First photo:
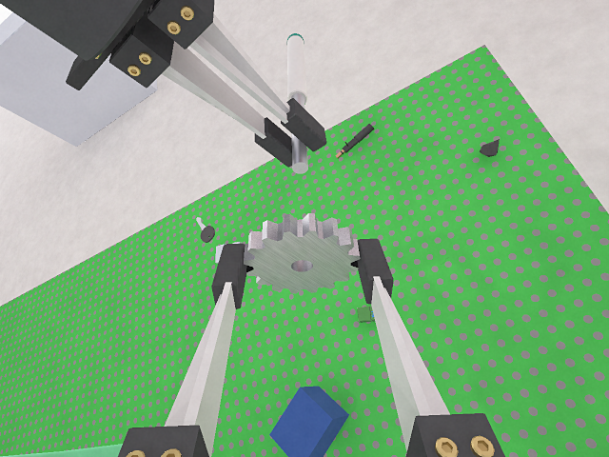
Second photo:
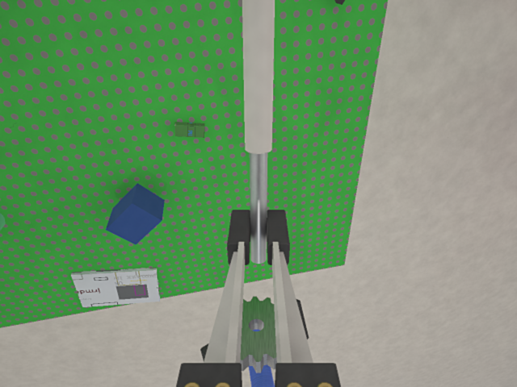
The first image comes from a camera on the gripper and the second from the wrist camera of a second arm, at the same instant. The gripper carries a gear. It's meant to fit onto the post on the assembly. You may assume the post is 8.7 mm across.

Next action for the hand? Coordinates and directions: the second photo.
Move the gear 1.4 mm to the right. Then push it straight on.
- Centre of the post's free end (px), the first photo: (300, 168)
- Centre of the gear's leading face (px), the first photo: (301, 249)
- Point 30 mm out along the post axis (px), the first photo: (301, 210)
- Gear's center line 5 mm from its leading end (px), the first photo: (301, 258)
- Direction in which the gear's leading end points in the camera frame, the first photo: [-0.03, -0.79, 0.62]
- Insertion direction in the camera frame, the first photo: [-0.03, -0.81, 0.59]
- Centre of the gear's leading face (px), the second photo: (256, 325)
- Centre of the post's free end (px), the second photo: (258, 258)
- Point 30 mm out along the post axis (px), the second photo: (258, 299)
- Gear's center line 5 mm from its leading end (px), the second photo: (256, 330)
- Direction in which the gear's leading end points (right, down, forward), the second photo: [-0.02, -0.92, -0.40]
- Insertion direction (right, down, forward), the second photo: [0.00, -0.91, -0.42]
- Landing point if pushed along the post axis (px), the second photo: (256, 258)
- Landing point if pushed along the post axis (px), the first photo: (298, 169)

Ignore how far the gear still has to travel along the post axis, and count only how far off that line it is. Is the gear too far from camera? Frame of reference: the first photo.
Yes
